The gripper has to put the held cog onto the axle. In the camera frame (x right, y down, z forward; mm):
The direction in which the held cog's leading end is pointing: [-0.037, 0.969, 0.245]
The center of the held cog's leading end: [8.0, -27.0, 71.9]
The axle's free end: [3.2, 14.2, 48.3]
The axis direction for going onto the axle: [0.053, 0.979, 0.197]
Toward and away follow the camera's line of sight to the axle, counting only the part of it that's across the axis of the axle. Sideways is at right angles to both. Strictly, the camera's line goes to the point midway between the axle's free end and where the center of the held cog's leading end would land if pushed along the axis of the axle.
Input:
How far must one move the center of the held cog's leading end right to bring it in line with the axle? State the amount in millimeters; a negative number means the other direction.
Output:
-3.9
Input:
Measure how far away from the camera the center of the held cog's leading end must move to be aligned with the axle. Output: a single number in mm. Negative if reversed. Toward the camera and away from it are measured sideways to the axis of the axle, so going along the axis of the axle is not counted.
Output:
-31.7
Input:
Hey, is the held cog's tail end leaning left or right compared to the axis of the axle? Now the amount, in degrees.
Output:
5° right
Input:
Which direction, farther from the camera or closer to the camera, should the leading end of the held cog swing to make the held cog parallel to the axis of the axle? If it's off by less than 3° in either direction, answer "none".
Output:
none
